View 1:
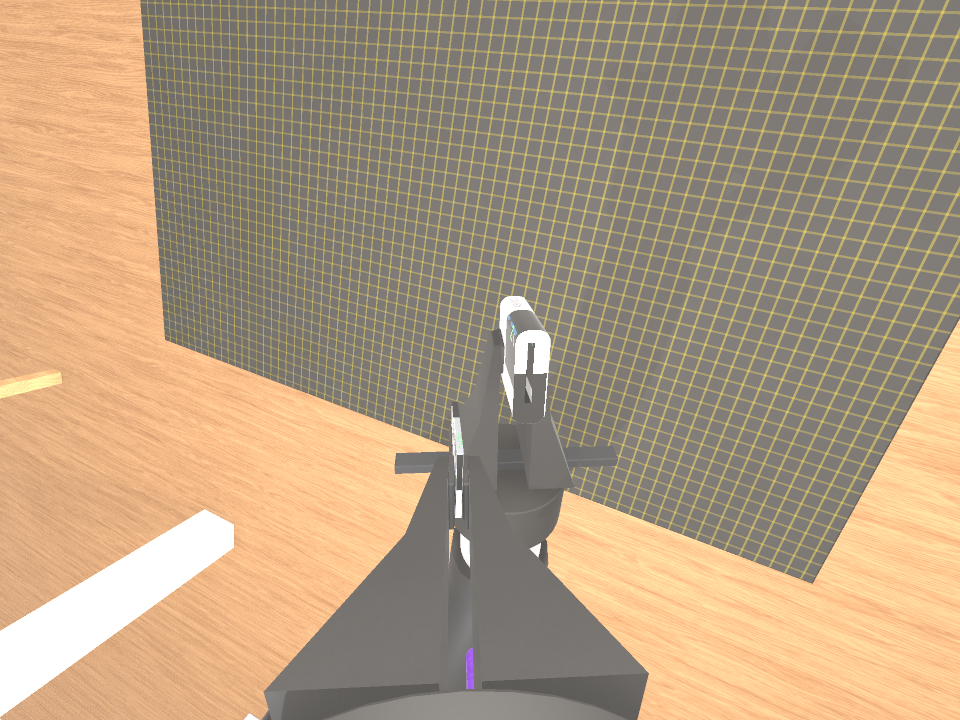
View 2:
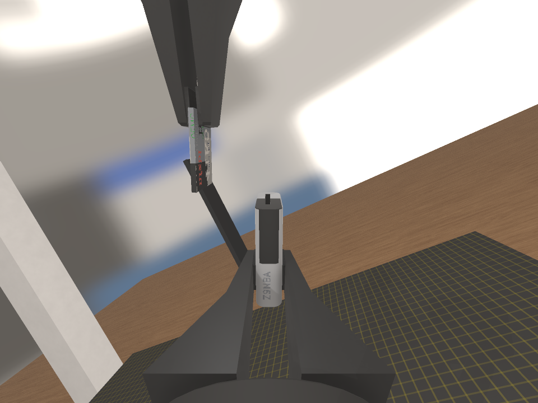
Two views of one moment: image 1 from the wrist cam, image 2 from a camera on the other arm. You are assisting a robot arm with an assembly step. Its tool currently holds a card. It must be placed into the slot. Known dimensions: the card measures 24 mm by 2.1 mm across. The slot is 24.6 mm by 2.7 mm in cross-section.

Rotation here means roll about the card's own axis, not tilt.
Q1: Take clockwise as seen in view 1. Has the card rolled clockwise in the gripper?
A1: yes

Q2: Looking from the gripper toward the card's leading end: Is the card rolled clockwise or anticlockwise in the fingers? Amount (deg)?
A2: 2° clockwise

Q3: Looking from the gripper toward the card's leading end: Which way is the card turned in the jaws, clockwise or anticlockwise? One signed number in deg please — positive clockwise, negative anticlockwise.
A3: 2

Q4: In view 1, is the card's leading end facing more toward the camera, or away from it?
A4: away
